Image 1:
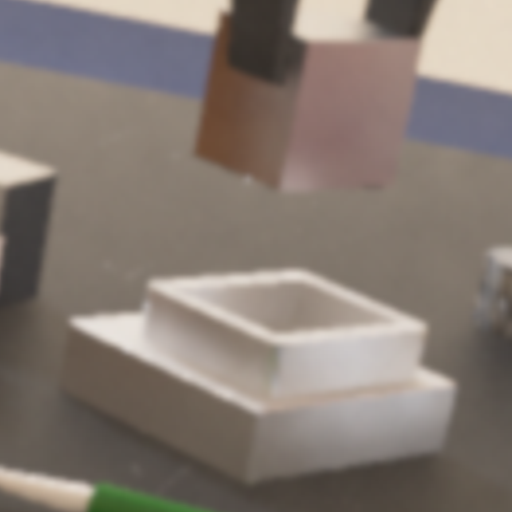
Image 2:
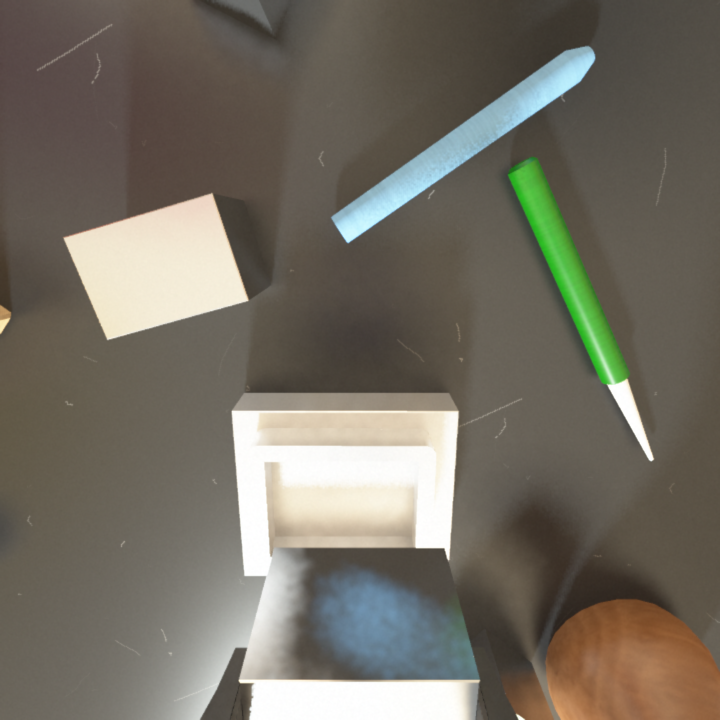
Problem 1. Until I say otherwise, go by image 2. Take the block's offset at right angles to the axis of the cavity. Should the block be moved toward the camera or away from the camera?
toward the camera
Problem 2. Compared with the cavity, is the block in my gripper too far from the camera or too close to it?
It's too far from the camera.
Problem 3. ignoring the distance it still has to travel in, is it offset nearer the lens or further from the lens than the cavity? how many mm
further from the lens, 2 mm
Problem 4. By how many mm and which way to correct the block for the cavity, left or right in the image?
5 mm left
